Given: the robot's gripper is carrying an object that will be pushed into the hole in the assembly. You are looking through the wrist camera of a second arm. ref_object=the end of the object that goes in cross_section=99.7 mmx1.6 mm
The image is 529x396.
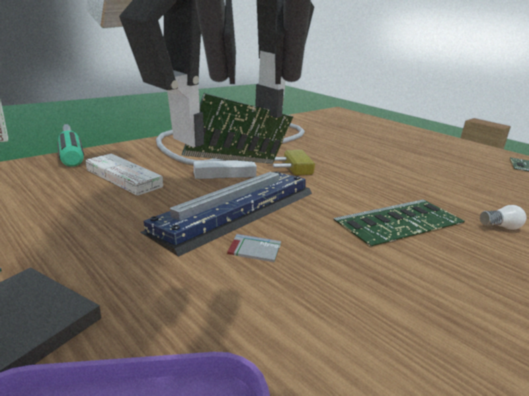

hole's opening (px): [230, 189]
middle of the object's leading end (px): [232, 160]
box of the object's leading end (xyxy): [184, 155, 270, 164]
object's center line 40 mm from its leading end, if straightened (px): [229, 106]
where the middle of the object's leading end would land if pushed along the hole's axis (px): [234, 190]

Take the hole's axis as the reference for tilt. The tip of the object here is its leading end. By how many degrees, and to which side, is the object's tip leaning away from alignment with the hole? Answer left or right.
24 degrees, left

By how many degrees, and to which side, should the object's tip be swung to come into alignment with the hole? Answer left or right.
24 degrees, right

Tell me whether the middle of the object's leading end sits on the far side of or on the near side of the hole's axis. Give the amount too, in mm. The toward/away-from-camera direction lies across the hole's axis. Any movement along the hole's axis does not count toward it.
Can't tell exactly from this view: probably between 6.0 mm to the near side and 4.0 mm to the far side. A closer look or another angle would help.
